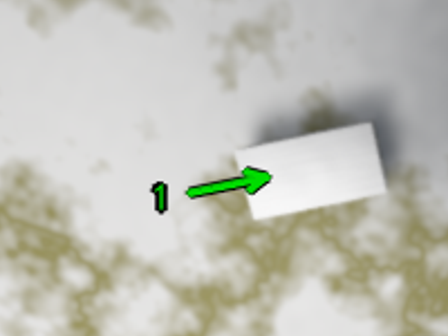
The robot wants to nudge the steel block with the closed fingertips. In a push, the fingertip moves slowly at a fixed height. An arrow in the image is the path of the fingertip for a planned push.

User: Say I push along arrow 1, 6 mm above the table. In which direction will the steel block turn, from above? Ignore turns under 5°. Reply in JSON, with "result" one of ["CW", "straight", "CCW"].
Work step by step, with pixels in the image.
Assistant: The push goes from (190, 192) to (265, 177).
In the image, it goes mostly right.
The center of mass is at (315, 168).
The push's line passes through the center of mass.
Pushing right, through the center of mass, slides it with almost no turn.
Answer: {"result": "straight"}
